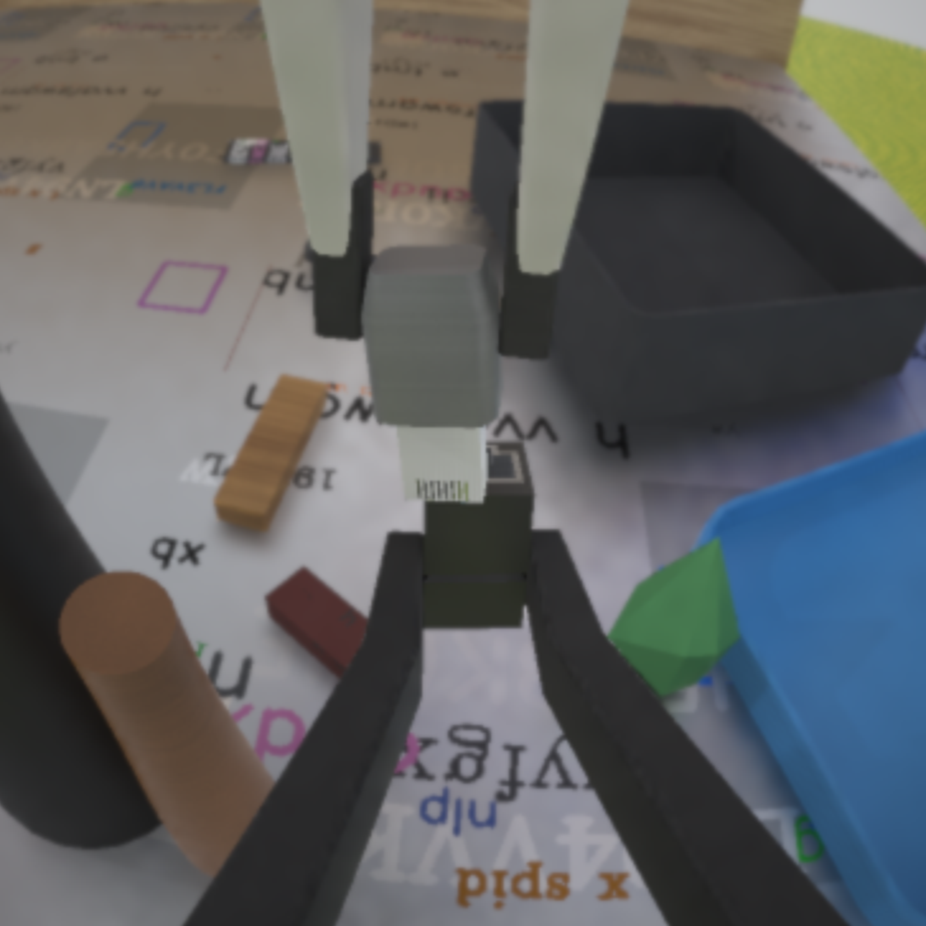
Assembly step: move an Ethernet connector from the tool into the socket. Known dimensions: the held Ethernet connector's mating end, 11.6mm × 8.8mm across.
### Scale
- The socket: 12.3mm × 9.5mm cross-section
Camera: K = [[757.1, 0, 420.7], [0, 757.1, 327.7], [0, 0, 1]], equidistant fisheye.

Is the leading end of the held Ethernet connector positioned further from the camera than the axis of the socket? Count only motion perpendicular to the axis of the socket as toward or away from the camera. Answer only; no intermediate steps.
no

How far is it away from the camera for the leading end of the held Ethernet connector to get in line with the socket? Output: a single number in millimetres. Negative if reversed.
10

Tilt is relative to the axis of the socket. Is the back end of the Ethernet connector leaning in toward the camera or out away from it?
toward

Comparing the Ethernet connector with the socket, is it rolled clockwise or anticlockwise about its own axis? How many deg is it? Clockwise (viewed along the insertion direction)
10 deg clockwise

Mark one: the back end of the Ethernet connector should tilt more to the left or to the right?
right

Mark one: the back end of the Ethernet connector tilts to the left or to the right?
left

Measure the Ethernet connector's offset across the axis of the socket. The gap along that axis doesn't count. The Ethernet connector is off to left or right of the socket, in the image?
Left

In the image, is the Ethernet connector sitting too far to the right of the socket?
No

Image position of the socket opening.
(476,466)

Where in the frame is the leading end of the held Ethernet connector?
(446,488)

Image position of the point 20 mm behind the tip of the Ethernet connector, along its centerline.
(437,372)

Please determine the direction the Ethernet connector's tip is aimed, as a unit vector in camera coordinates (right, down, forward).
[0.08, 0.90, 0.42]

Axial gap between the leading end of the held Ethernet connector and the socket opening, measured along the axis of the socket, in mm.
2 mm

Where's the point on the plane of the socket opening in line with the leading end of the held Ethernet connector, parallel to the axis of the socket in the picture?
(446,501)
